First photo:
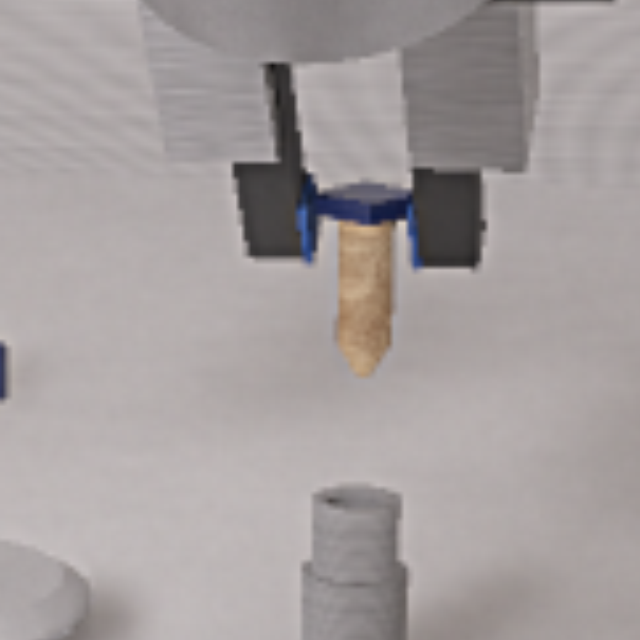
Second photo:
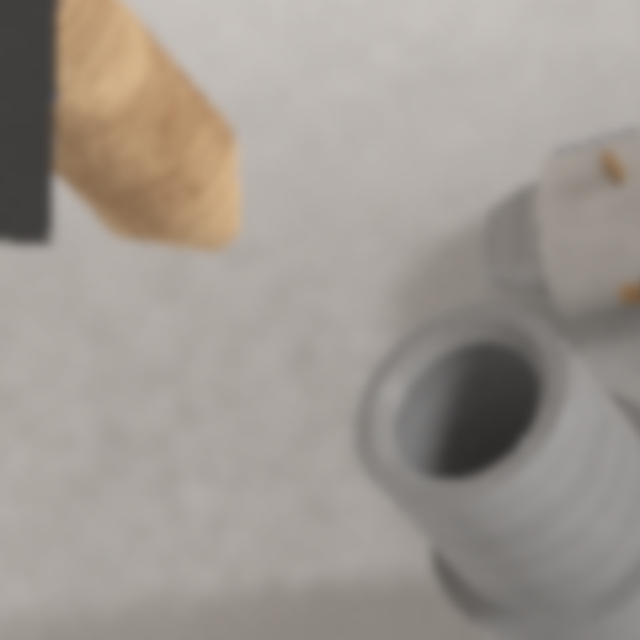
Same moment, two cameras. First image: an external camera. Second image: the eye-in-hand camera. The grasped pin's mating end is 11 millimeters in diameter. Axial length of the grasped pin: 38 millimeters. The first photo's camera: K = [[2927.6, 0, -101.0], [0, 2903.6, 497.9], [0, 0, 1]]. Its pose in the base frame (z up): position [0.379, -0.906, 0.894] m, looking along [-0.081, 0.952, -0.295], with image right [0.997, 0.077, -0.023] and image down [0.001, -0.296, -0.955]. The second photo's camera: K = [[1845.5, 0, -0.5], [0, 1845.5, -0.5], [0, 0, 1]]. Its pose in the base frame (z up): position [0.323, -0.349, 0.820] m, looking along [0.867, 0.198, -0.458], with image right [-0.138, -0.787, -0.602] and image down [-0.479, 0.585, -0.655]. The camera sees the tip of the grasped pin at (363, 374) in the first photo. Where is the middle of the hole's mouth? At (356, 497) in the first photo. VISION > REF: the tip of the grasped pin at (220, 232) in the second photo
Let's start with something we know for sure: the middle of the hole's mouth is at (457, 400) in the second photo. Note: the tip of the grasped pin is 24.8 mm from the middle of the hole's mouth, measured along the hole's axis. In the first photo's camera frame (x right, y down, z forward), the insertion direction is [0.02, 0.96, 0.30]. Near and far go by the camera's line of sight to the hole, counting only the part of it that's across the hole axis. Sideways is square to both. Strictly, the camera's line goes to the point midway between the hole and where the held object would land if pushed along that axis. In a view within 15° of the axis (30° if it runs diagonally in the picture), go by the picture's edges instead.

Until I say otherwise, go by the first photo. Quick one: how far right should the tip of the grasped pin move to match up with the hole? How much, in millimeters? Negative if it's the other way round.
-0.7
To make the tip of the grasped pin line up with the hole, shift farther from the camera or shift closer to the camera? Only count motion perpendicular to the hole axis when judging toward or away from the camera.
Closer
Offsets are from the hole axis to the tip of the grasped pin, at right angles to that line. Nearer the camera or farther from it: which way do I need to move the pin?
Nearer the camera.
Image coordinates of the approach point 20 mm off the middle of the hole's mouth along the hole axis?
(359, 404)
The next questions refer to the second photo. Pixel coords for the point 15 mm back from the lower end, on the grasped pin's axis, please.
(97, 97)
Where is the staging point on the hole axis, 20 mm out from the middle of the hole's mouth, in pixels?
(319, 243)
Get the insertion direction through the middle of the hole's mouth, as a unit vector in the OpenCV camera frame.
[0.60, 0.65, 0.46]
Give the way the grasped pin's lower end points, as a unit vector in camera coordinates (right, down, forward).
[0.60, 0.66, 0.46]
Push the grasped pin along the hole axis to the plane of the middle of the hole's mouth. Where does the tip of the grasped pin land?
(398, 426)
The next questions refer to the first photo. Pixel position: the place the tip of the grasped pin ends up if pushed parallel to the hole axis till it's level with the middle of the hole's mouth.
(360, 490)
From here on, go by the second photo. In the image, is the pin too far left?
Yes
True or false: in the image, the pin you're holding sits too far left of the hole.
True
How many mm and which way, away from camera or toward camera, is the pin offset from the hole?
2.0 mm away from the camera.
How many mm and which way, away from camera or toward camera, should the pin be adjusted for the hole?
2.0 mm toward the camera.
